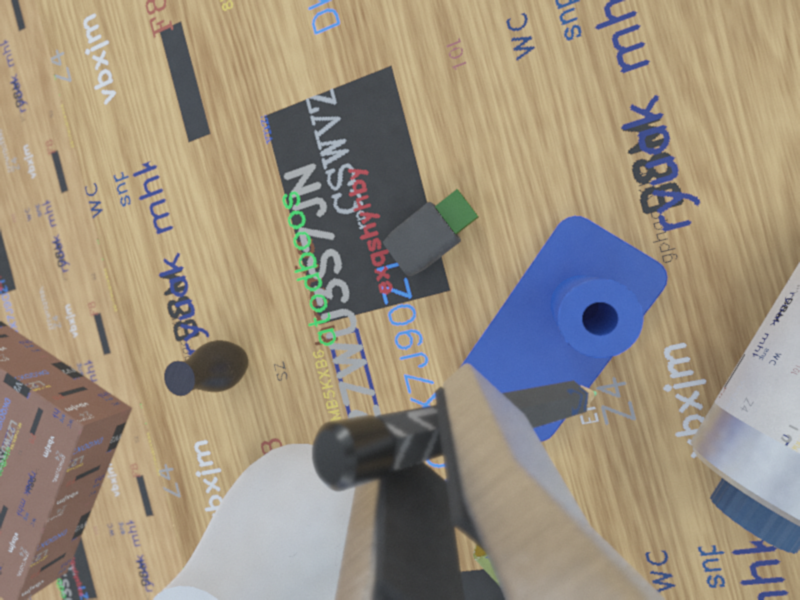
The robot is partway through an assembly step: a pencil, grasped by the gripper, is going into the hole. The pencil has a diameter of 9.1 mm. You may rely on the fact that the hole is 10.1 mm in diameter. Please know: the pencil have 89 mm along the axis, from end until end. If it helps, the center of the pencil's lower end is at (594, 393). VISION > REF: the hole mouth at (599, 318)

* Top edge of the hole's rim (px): (600, 301)
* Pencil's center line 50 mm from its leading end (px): (489, 418)
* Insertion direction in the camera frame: [0.25, -0.07, 0.97]
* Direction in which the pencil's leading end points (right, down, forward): [0.69, 0.04, 0.73]

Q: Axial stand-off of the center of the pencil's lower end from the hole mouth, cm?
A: Can't tell exactly when looking along the axis: probably 1.30 to 2.90 cm. A side view would help.
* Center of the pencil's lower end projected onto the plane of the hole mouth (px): (587, 378)
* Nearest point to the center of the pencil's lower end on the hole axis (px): (609, 325)
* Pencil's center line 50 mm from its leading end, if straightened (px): (633, 468)

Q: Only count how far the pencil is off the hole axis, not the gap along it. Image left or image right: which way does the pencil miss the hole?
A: Image left

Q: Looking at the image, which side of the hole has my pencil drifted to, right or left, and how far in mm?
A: Left, 3.1 mm

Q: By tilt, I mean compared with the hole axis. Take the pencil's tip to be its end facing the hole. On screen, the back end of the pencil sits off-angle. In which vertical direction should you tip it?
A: Down

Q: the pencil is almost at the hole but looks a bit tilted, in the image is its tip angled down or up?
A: its tip is angled down.

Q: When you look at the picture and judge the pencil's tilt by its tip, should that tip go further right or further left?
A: The tip should go further left.

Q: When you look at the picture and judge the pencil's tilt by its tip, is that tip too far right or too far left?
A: The tip is too far right.

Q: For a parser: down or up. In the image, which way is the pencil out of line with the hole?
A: down

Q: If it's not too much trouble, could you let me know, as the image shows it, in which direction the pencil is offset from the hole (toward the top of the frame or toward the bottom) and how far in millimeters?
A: Toward the bottom of the frame, 18.0 mm
